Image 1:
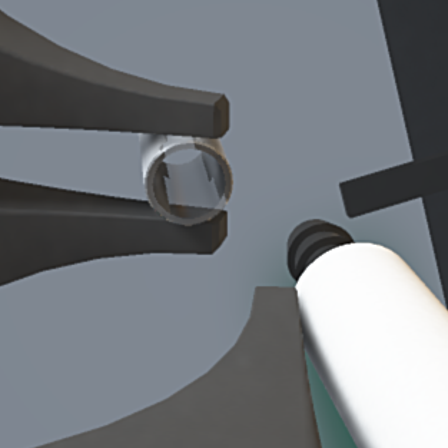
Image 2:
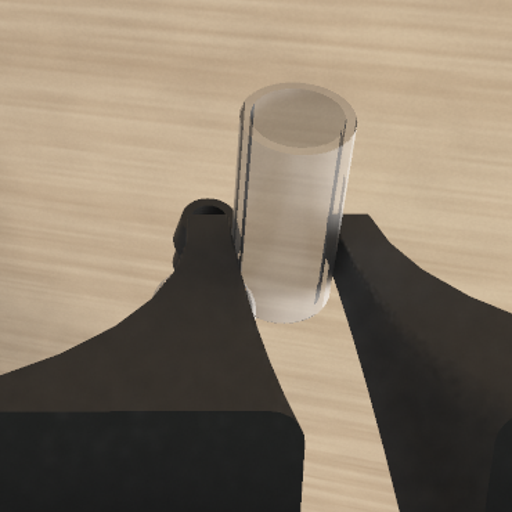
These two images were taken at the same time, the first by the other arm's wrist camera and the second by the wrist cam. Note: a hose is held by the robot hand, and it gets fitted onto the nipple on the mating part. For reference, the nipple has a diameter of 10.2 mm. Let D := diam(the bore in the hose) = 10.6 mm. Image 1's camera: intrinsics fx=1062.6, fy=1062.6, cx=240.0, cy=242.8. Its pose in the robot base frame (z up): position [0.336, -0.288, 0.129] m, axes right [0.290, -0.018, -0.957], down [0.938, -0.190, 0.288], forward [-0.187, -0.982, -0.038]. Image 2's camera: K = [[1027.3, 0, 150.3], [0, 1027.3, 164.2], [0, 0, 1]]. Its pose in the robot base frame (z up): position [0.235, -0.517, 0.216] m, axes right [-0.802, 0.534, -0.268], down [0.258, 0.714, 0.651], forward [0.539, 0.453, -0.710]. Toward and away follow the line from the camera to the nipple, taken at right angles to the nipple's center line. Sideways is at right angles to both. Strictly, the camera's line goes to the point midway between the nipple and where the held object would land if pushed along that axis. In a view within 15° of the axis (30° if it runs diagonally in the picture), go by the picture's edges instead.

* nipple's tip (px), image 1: (313, 244)
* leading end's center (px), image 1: (189, 184)
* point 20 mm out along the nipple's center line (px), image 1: (282, 200)
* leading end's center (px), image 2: (279, 286)
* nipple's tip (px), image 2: (208, 218)
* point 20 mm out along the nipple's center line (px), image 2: (215, 115)
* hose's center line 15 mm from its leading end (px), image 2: (288, 200)
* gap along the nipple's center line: 6.3 mm
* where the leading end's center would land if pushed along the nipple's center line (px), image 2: (274, 315)
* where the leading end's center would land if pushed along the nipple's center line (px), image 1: (195, 197)
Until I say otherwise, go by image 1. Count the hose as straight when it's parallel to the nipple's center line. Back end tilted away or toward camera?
away
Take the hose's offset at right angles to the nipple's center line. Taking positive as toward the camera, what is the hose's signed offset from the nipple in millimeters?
+15.6 mm
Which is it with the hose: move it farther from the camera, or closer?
Move it farther from the camera, 15.6 mm.
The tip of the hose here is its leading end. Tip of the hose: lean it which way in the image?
Right
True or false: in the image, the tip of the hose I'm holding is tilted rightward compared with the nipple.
False
